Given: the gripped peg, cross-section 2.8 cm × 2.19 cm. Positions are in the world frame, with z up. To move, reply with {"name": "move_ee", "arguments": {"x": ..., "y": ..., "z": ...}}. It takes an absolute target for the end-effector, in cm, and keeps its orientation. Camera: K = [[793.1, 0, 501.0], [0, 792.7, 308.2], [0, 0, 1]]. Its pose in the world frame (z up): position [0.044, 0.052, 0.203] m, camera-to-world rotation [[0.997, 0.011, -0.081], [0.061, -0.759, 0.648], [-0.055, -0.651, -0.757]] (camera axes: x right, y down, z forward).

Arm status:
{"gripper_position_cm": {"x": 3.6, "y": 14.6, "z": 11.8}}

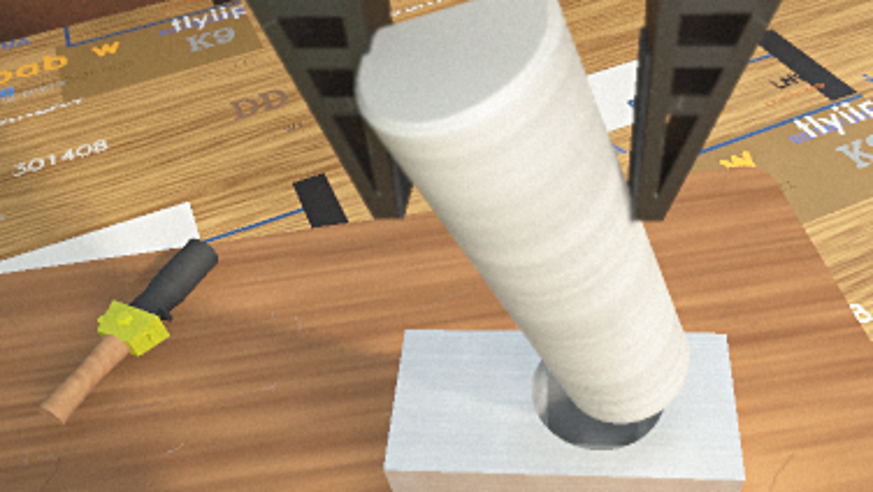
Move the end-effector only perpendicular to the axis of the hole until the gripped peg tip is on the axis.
{"name": "move_ee", "arguments": {"x": 3.0, "y": 14.4, "z": 11.8}}
